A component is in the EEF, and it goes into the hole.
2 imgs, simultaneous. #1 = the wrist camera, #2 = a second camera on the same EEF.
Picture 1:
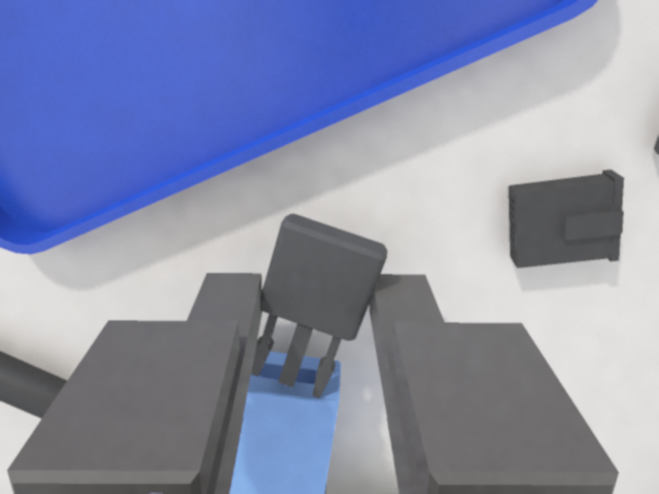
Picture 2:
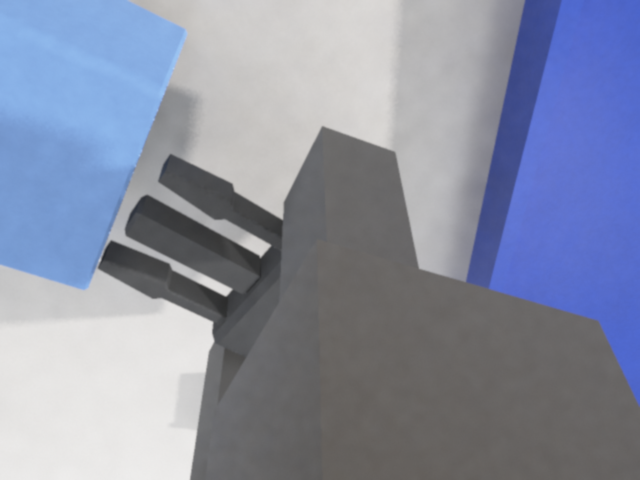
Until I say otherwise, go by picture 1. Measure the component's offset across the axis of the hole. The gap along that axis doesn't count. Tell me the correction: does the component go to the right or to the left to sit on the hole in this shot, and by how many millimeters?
To the left, 2.7 millimeters
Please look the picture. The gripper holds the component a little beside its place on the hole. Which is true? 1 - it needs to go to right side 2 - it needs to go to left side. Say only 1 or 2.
2
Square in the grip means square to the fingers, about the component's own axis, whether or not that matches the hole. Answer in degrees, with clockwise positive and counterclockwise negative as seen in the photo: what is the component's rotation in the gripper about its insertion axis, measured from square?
+10°
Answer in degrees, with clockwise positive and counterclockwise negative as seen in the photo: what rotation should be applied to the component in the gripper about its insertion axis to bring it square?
-10°
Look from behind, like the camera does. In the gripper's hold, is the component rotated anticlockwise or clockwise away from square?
It's rotated clockwise by 10 degrees.
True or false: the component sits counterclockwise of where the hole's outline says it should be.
False.
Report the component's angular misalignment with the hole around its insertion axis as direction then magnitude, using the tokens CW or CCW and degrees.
CW 6
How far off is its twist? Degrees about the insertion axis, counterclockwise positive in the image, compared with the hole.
-6
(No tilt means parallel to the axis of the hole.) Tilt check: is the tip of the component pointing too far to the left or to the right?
left
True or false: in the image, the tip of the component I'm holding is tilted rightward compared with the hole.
False
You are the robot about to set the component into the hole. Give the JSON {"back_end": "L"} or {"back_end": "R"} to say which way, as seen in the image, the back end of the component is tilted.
{"back_end": "R"}
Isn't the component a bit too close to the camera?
Yes
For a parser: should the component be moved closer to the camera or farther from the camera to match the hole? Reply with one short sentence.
It should be moved farther from the camera.
